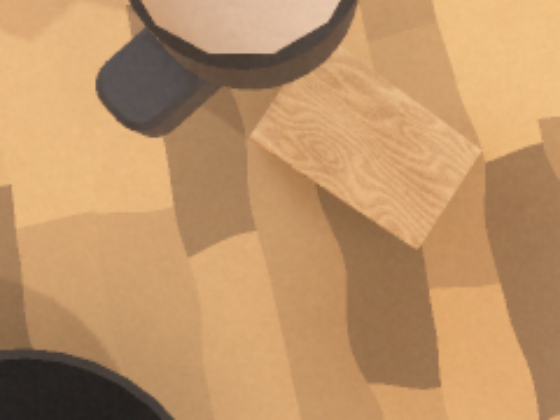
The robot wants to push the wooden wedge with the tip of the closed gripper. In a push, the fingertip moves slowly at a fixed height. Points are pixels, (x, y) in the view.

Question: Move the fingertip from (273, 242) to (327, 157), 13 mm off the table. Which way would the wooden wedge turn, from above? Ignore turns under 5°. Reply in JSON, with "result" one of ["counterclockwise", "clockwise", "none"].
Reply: {"result": "none"}
